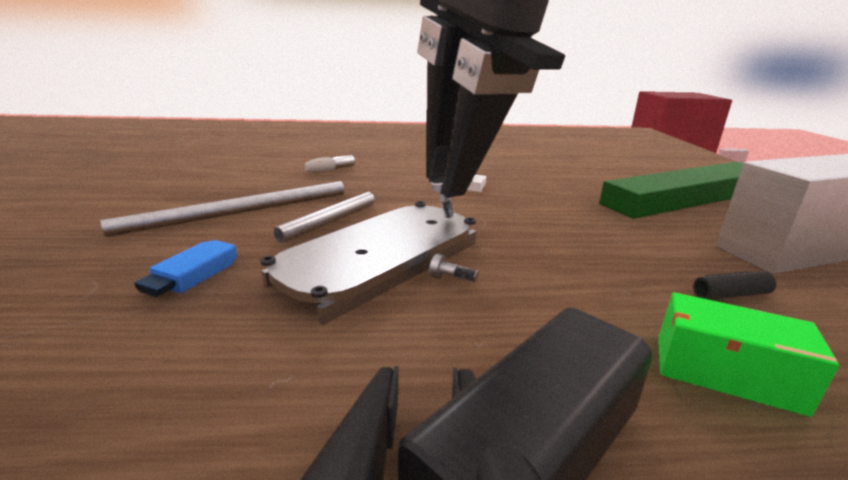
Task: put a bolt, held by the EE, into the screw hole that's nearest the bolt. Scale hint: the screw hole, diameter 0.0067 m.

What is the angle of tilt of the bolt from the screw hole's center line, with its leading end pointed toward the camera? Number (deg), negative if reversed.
-3

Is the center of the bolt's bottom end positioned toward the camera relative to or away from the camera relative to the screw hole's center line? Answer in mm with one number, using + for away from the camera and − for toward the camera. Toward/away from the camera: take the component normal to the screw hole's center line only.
4

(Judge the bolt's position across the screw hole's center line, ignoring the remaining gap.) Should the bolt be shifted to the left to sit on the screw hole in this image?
Yes

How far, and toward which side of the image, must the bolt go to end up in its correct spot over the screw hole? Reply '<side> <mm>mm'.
left 10mm
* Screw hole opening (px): (431, 222)
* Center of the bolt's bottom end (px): (449, 216)
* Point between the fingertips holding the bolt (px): (444, 186)
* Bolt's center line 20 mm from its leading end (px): (441, 183)
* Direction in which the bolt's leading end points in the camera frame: [0.23, 0.86, 0.45]
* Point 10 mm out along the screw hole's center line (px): (432, 205)
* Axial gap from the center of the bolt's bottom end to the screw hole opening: 2 mm
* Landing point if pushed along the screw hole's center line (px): (449, 220)
